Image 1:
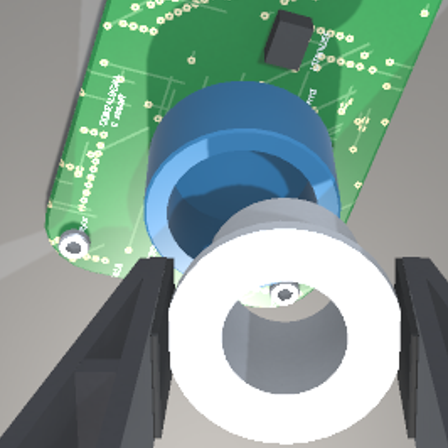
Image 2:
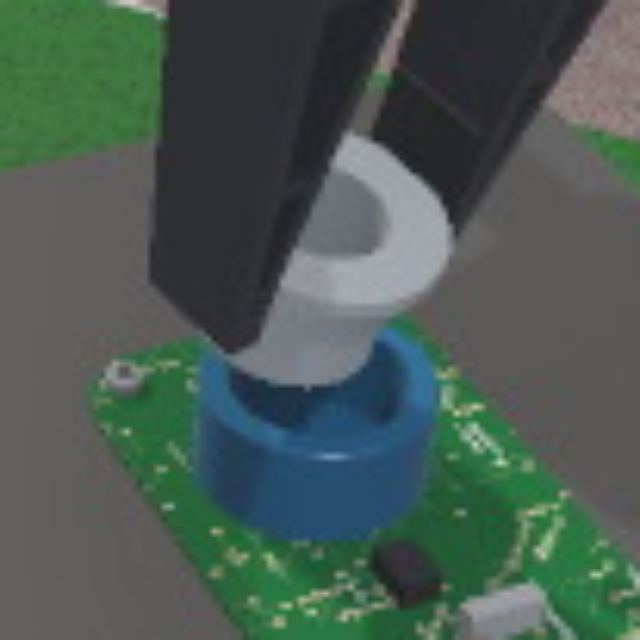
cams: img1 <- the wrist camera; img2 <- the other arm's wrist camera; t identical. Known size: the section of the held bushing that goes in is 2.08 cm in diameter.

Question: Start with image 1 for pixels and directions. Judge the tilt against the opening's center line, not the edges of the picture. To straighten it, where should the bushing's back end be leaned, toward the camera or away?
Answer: It should be leaned away from the camera.
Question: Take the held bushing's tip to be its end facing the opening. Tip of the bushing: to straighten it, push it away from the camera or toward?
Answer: Toward
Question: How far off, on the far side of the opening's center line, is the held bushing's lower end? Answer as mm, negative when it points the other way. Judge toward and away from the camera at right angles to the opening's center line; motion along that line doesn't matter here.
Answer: 2.0
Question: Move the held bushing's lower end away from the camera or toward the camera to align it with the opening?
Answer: toward
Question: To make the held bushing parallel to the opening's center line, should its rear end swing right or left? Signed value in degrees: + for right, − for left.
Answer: 2
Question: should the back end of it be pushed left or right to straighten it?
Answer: right
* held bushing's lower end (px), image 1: (284, 271)
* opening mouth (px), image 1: (242, 213)
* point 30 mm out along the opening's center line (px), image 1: (247, 376)
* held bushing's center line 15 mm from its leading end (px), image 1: (284, 332)
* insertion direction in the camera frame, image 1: [-0.05, -0.43, 0.90]
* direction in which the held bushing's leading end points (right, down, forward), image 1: [0.00, -0.23, 0.97]
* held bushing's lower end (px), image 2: (282, 317)
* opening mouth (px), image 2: (319, 377)
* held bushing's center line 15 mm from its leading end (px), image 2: (319, 219)
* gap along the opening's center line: 10.1 mm
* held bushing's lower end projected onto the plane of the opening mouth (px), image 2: (275, 388)
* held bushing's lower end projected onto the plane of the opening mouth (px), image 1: (280, 222)
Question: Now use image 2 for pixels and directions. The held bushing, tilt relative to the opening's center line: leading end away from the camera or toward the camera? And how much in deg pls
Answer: away, 6°
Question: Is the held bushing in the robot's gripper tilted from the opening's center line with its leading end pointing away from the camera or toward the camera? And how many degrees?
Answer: away, 6°
